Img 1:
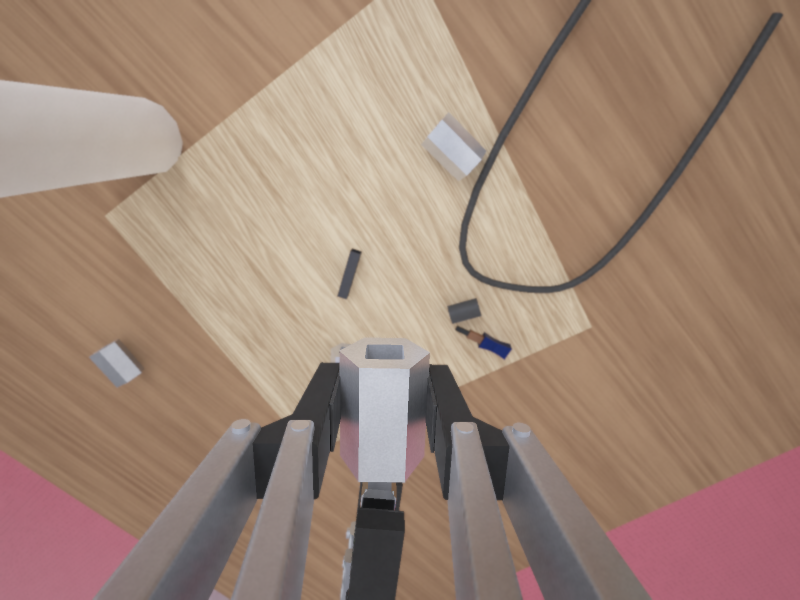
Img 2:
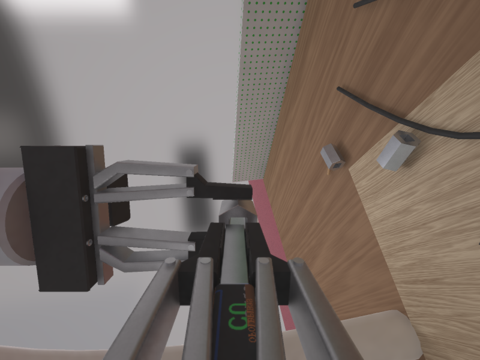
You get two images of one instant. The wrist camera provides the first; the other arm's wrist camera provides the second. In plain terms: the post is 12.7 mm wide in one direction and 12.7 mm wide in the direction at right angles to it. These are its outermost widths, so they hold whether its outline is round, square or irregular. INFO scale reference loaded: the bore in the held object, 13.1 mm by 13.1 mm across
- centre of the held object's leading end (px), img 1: (382, 456)
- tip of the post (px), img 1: (379, 481)
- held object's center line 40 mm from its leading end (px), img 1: (384, 356)
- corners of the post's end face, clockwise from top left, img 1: (366, 470), (393, 472), (394, 492), (365, 490)
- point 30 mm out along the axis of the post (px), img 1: (389, 409)
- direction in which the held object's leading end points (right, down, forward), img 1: [-0.03, 0.97, 0.26]
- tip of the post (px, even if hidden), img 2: (234, 232)
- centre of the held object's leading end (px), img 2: (238, 226)
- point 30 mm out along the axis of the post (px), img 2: (235, 214)
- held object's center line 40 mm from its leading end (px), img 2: (237, 210)
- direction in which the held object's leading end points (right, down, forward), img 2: [0.02, 0.15, -0.99]
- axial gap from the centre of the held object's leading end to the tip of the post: 9.0 mm
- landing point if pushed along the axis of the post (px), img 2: (238, 232)
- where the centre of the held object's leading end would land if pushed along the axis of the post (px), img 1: (379, 477)

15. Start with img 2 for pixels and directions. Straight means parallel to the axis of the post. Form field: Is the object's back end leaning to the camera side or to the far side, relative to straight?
The back end leans 5° to the far side.

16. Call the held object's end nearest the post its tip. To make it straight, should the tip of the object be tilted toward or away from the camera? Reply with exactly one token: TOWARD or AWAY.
AWAY

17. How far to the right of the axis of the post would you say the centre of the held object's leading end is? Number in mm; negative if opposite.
2.1

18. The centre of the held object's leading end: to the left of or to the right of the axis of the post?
right
